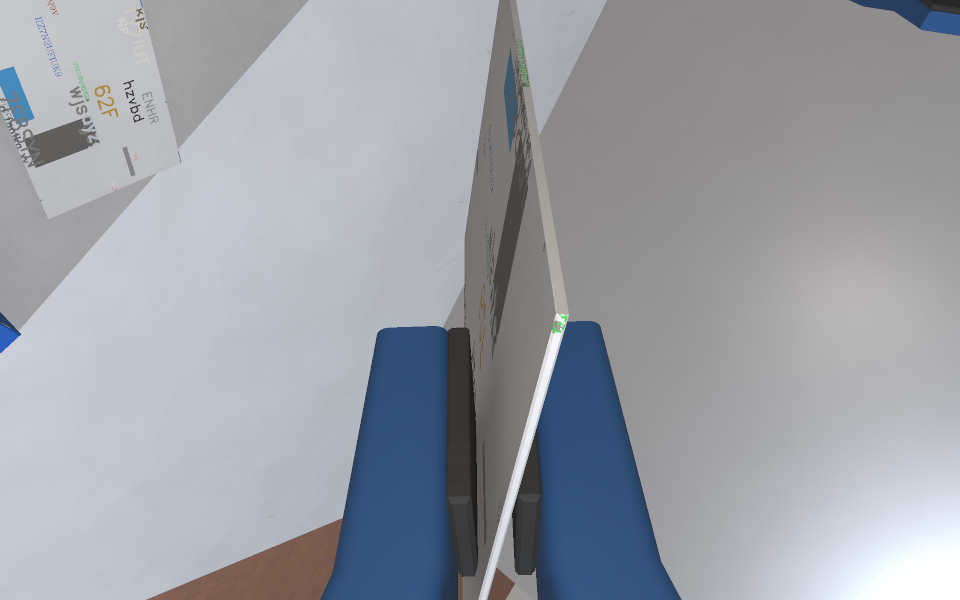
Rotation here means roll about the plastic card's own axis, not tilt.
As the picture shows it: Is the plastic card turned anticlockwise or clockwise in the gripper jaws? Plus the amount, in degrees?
Clockwise, 10°
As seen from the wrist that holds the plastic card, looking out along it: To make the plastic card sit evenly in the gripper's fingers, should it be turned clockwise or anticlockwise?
Anticlockwise
